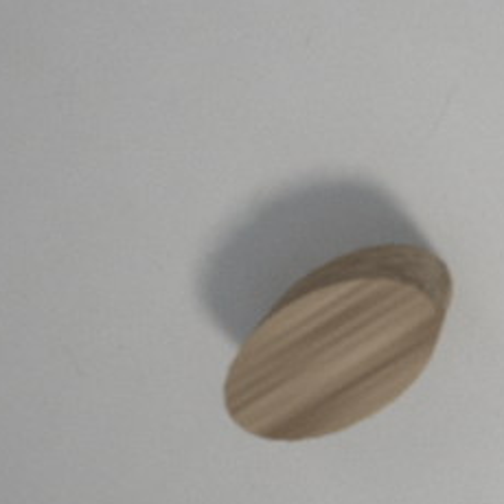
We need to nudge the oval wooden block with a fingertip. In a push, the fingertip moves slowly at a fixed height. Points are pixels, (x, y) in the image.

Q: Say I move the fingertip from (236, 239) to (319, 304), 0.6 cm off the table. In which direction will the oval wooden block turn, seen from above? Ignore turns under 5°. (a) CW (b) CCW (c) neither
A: c
